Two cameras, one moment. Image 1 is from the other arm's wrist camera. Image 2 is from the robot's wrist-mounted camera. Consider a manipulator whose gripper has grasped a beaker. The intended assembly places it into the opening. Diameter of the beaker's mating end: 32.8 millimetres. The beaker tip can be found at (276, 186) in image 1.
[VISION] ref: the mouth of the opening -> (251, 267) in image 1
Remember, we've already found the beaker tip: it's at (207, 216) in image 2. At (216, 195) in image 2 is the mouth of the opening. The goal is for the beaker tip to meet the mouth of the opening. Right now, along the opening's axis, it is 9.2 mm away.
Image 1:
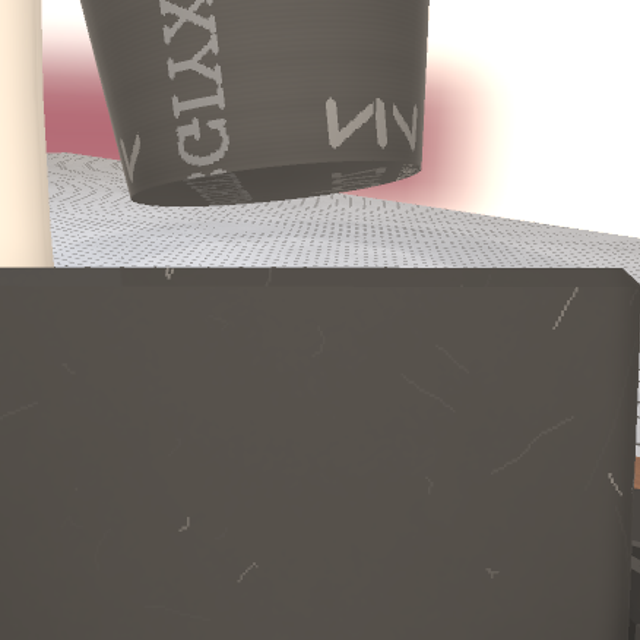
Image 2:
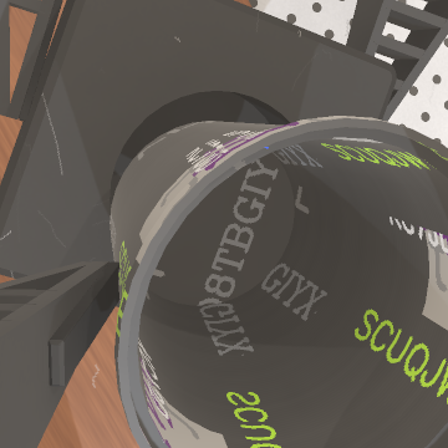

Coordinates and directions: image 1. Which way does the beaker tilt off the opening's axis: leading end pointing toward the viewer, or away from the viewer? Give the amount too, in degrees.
2 deg toward

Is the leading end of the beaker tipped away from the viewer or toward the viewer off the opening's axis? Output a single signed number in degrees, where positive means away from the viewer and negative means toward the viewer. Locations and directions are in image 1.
-2

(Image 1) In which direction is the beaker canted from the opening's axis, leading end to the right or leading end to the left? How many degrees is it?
6 deg right

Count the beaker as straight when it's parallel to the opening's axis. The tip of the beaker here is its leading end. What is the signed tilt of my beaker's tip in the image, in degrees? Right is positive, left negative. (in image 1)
6°

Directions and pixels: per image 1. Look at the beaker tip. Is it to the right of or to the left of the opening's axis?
right

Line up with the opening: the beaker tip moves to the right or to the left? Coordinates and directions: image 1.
left

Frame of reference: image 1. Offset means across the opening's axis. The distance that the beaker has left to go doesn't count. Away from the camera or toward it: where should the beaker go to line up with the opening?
Toward it

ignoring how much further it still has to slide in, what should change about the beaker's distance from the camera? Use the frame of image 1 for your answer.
make it closer

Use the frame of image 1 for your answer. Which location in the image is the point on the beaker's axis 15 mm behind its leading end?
(262, 51)

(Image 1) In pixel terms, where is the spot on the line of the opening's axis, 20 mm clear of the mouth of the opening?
(251, 83)

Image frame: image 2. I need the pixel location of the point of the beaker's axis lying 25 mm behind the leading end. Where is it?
(255, 259)

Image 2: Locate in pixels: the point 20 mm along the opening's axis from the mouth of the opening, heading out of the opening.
(242, 216)

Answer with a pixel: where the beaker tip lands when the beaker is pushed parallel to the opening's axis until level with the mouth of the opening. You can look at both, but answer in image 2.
(197, 207)

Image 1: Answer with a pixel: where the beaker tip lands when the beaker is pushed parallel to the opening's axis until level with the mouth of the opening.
(276, 267)
